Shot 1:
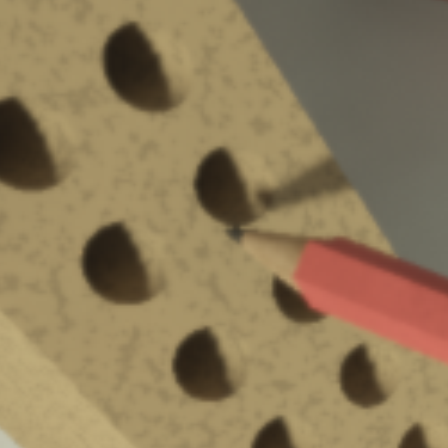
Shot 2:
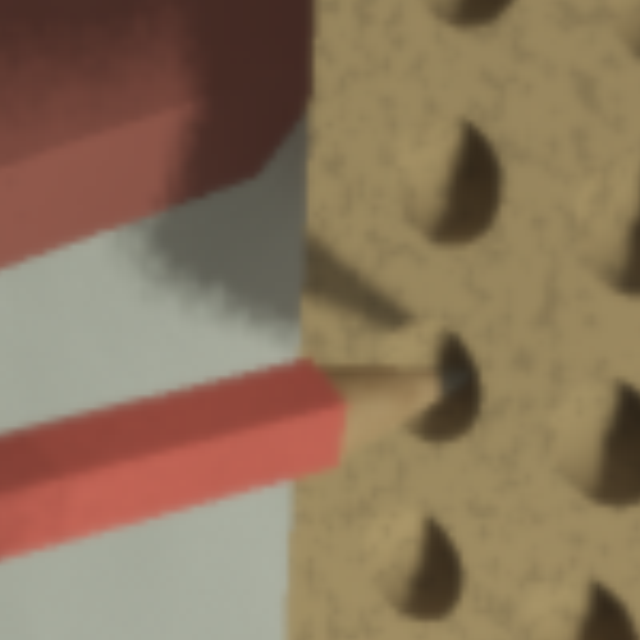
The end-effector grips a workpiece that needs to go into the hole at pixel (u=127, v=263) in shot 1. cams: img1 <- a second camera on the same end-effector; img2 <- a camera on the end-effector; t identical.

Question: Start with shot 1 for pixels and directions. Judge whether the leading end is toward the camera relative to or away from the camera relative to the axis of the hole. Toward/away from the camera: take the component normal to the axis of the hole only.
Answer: away
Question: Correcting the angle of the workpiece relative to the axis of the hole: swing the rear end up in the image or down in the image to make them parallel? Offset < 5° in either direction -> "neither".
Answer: neither
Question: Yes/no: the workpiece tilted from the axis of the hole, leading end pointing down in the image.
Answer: no
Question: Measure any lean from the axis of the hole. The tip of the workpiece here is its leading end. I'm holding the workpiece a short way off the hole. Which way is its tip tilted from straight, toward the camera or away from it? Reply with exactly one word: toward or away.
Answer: toward
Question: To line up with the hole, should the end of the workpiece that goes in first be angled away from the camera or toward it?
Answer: away
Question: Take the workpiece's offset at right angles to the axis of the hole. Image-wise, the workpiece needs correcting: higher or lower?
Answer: Lower
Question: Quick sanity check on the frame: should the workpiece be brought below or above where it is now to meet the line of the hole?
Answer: Below
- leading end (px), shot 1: [228, 231]
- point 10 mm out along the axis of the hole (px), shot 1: [184, 283]
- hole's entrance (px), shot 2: [608, 442]
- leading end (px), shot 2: [464, 375]
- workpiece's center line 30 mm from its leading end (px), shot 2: [129, 464]
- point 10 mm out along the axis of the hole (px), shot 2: [502, 490]
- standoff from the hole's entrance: 2 mm
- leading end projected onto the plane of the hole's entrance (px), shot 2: [485, 366]
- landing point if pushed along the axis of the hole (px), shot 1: [216, 227]
